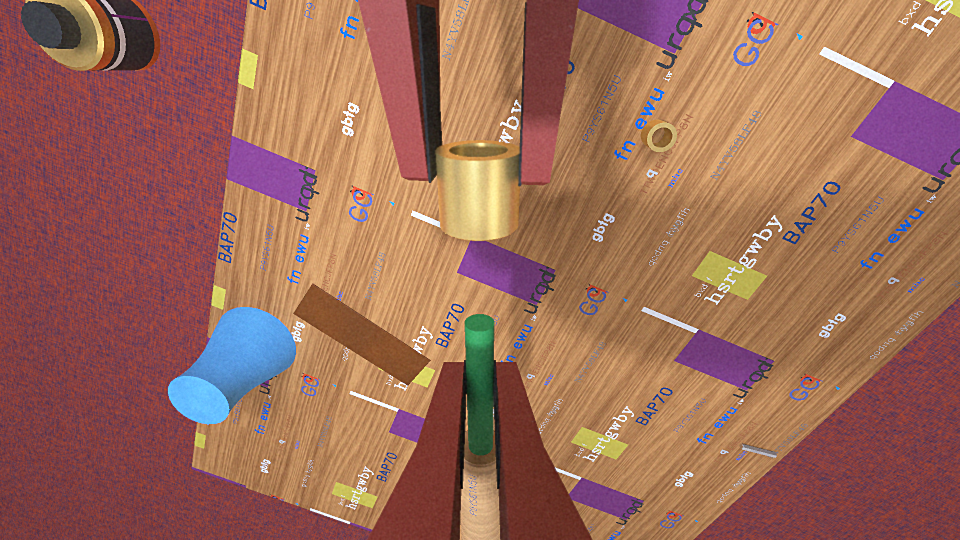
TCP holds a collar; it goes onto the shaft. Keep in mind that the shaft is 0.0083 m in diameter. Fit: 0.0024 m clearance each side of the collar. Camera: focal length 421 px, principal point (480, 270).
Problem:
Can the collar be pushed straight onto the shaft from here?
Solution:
Yes. It's lined up and straight, so push it straight on.
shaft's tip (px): (479, 322)
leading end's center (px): (479, 224)
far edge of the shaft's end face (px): (479, 313)
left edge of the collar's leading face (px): (440, 225)
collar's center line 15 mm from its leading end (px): (478, 163)
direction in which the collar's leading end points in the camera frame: [0.01, 0.87, 0.49]
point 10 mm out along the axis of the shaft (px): (479, 291)
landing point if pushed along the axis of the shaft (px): (480, 320)
